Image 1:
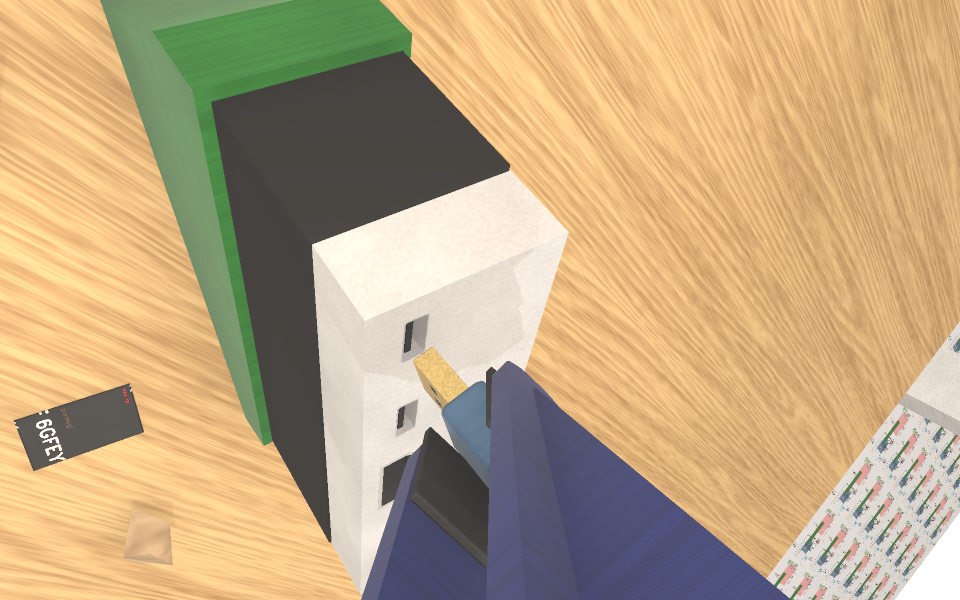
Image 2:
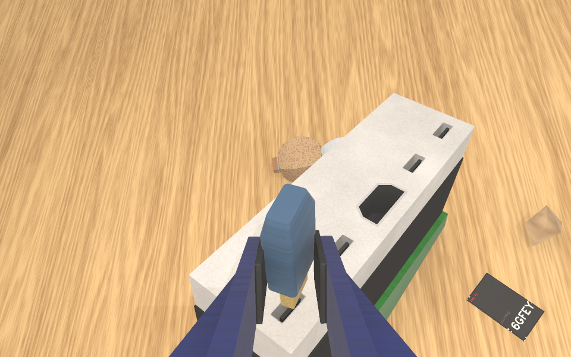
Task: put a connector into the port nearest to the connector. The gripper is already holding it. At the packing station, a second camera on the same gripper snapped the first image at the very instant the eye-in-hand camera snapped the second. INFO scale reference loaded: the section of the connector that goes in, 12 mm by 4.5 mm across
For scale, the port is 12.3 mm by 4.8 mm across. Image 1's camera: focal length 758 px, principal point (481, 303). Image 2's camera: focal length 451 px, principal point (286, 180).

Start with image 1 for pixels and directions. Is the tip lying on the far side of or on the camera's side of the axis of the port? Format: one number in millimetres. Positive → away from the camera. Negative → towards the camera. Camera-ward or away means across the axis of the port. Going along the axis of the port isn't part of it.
2.2
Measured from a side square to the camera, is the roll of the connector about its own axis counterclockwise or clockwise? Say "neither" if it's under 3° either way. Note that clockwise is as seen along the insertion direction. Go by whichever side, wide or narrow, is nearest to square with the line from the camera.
Clockwise
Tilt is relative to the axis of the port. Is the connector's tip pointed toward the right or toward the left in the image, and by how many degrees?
Toward the left, 4°
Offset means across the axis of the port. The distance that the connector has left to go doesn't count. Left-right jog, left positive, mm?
-1.3 mm
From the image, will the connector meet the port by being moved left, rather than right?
No
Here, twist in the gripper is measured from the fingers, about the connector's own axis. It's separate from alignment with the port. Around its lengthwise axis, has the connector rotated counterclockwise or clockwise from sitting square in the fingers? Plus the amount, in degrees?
23° clockwise
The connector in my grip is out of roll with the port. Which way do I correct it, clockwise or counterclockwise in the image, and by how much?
Clockwise, by 15°.
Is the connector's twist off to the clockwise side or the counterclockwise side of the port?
counterclockwise
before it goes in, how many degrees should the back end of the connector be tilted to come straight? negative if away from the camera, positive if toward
-2°
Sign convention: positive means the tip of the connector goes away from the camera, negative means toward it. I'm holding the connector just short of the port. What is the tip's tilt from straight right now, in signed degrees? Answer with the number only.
2
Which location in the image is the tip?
(427, 368)
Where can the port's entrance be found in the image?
(415, 338)
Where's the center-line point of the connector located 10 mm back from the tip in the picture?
(460, 405)
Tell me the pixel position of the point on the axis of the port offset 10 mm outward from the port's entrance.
(444, 378)
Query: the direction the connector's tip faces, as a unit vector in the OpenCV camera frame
[-0.61, -0.63, 0.48]
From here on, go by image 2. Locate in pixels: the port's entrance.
(288, 305)
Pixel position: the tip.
(294, 291)
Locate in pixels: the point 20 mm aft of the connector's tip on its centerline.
(291, 254)
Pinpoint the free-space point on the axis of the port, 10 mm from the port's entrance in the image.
(289, 288)
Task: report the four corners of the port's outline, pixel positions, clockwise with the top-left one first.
(293, 288), (305, 296), (282, 323), (270, 314)
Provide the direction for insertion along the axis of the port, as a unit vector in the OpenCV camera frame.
[-0.02, 0.71, 0.70]
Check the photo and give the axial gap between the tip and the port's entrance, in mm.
5.4
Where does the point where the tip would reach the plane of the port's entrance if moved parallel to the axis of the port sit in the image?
(293, 300)
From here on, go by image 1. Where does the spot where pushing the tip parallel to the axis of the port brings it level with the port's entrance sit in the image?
(412, 347)
